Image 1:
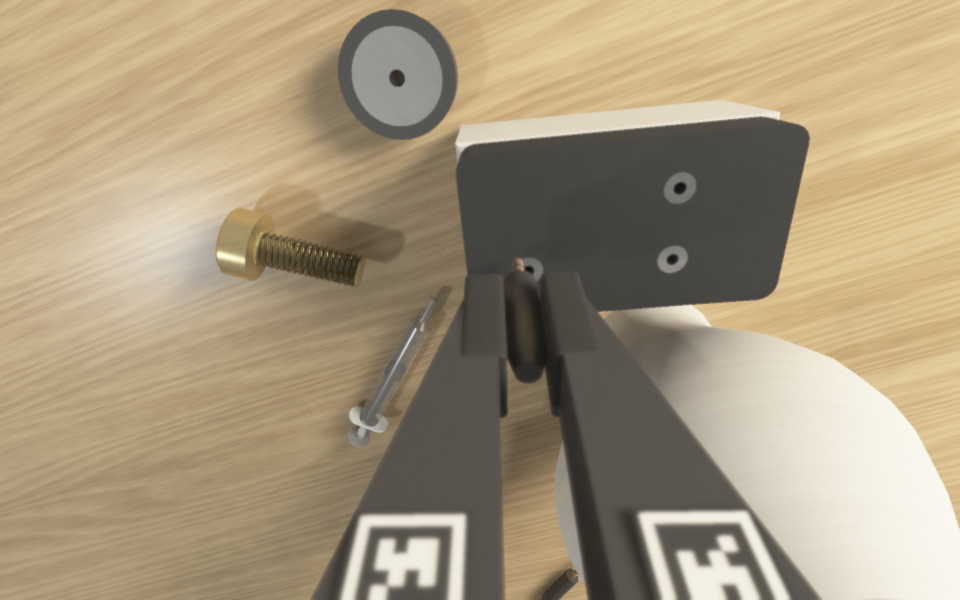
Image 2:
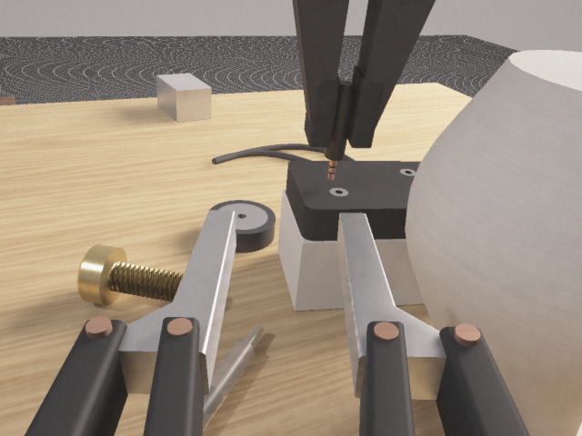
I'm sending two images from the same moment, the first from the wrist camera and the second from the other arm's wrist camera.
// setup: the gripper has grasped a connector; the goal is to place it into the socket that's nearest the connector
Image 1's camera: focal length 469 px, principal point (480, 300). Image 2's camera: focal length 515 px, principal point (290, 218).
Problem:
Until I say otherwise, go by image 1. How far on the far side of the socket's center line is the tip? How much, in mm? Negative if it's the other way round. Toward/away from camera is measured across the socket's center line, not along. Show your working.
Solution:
Image 1: tip at (517, 261), socket at (528, 270)
Image 2: tip at (330, 179), socket at (339, 192)
Let g be the gap along the axis, d the offset away from image 1's camera, and s the offset to the right in image 1
s ≈ -3.3 mm
In image 1 it looks -3.6 mm out along the axis: 0.42 g + 0.91 d + 0.02 s = -3.6
In image 2 it looks 5.8 mm out along the axis: 0.9 g - 0.4 d + 0.18 s = 5.8
Solving: g = 4.5 mm, d = -5.9 mm
Final answer: -5.9
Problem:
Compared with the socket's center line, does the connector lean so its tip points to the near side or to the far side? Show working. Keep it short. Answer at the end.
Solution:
If it were straight, the connector would be seen about 24° from end-on
It's seen about 30° from end-on
Its back end leans 30 - 24 = 6° to the far side, so its tip points to the near side
Final answer: Near side
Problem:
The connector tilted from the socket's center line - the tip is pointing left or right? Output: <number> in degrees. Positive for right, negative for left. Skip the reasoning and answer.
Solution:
1
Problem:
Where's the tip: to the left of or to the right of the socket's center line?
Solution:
Left
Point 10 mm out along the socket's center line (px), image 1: (531, 283)
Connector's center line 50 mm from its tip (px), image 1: (527, 365)
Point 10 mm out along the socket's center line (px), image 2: (341, 174)
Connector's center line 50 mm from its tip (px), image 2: (345, 88)
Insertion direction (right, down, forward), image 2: [-0.08, 0.86, 0.50]
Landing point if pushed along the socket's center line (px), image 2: (329, 187)
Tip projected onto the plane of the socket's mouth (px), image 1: (516, 256)
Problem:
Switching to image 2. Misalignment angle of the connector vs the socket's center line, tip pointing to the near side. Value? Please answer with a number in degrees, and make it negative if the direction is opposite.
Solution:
-6
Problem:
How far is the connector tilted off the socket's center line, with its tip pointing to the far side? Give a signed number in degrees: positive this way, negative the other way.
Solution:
6
